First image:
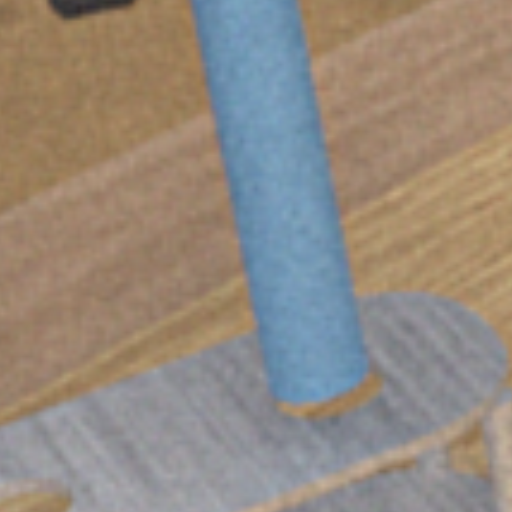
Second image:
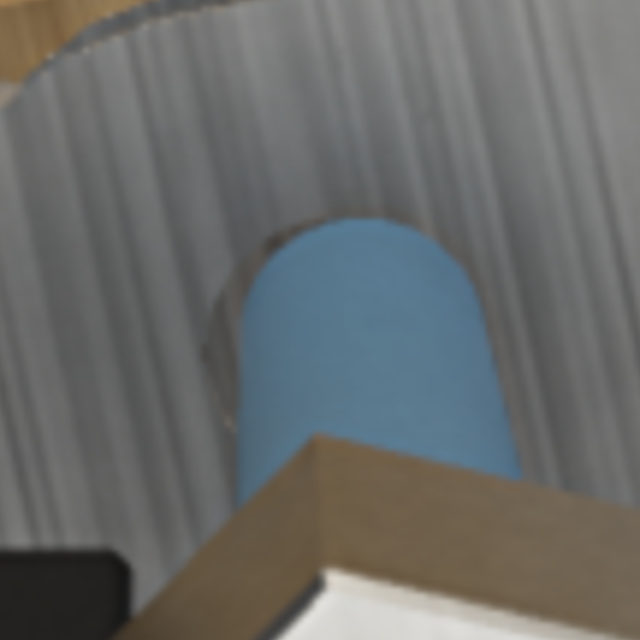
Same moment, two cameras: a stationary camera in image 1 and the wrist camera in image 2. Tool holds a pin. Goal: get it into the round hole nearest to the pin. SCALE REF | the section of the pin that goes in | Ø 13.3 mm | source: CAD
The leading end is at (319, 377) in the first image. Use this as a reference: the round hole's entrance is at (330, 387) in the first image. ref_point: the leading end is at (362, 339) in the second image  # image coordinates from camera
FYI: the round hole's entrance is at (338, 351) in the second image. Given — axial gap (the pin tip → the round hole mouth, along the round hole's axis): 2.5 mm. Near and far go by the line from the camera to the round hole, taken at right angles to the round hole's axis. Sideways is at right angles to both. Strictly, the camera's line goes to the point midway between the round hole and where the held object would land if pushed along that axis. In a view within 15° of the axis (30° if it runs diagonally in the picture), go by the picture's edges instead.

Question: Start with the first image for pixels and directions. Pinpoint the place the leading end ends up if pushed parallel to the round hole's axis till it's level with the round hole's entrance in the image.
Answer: (321, 393)
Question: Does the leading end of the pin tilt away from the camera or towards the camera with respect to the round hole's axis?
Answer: Towards
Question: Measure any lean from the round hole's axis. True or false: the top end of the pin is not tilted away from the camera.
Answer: False
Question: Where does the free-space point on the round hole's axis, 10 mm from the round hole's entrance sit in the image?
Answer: (319, 324)
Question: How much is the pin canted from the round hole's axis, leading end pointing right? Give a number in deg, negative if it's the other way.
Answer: 1
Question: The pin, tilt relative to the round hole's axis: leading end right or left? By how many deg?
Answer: Right, 1 degree
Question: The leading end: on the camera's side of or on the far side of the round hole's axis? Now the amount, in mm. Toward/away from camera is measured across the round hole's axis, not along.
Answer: Camera's side, 1.1 mm
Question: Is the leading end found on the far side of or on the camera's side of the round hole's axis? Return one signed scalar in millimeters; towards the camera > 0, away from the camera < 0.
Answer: 1.1
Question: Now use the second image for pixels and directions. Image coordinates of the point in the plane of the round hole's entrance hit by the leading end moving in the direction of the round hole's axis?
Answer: (361, 333)
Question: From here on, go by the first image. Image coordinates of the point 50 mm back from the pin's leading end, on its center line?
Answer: (252, 41)
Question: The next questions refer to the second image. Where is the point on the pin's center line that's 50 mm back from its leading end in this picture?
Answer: (391, 589)
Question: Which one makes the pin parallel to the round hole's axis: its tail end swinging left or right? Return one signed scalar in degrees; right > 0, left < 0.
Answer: -1
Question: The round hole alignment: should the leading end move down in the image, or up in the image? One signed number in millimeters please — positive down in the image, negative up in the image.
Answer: 1.0
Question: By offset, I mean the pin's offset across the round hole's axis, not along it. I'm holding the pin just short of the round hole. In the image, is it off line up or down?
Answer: up
